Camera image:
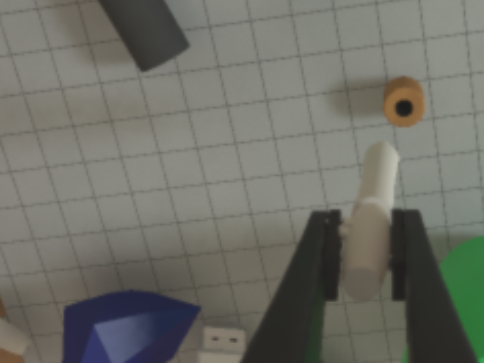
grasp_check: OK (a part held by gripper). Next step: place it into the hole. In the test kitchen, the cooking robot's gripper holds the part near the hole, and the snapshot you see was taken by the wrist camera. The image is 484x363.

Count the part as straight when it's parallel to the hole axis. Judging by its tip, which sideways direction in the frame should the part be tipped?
Left

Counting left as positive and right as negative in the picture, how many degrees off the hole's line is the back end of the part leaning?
1.9°

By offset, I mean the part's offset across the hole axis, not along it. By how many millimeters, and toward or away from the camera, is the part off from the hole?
1.2 mm away from the camera.

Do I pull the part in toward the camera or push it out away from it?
Pull it in toward the camera, 1.2 mm.

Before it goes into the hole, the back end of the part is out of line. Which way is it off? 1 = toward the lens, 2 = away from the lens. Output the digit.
1

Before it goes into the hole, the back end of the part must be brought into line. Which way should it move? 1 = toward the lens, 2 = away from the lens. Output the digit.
2

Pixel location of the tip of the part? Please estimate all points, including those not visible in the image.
(382, 149)

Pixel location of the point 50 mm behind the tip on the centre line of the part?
(370, 225)

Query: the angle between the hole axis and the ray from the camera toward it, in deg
18.7°

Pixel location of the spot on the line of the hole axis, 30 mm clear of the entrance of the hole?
(405, 145)

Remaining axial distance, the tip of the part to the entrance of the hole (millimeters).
29.8 mm

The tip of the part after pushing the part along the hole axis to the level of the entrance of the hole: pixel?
(384, 111)
